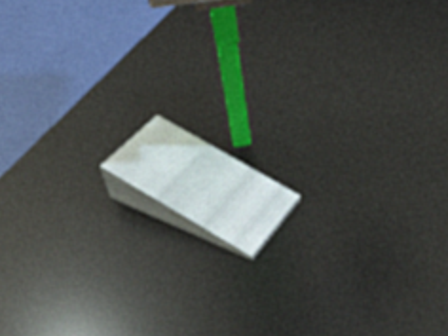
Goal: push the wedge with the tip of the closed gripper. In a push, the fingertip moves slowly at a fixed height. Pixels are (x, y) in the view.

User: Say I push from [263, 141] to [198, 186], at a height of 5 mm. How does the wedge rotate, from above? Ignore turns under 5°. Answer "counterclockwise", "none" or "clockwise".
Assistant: clockwise
